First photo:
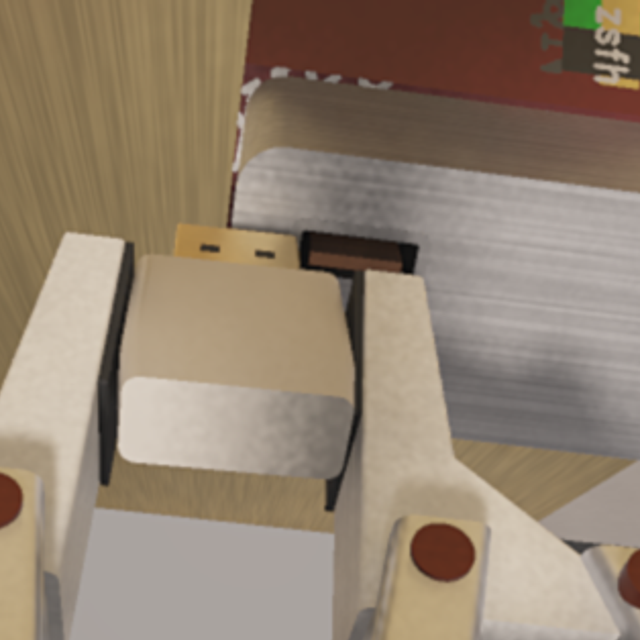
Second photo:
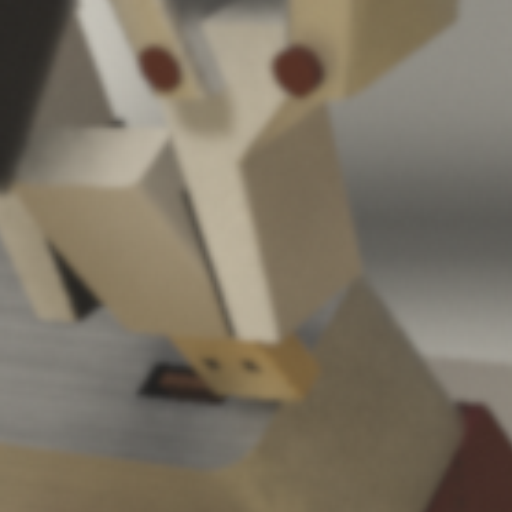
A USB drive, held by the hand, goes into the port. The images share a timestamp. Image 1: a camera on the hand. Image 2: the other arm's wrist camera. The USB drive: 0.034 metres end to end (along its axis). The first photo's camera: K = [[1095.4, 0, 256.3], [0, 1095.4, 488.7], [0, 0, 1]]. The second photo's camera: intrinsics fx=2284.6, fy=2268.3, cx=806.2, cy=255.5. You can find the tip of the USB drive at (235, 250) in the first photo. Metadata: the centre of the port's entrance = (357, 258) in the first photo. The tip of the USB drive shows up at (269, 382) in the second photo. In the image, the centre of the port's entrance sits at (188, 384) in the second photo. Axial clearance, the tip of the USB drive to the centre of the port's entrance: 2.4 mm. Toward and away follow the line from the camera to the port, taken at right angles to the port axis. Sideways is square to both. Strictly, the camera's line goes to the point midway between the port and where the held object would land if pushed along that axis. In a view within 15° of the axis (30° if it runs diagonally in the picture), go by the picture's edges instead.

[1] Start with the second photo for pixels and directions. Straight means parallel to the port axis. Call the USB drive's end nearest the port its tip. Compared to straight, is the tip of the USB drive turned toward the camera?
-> Yes
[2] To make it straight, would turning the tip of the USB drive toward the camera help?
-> No
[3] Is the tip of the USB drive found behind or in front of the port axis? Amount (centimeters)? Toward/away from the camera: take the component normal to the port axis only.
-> In front, 1.08 cm
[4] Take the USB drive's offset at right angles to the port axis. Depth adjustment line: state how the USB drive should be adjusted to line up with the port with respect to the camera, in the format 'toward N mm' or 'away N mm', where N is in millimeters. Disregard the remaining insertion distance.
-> away 10.8 mm
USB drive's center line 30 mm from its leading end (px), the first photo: (235, 400)
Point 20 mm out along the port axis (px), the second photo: (90, 265)
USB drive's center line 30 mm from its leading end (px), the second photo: (112, 187)
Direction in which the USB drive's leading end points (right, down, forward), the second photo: [0.34, 0.66, 0.67]
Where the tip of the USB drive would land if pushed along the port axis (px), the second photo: (280, 396)
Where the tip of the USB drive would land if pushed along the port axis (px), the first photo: (236, 241)
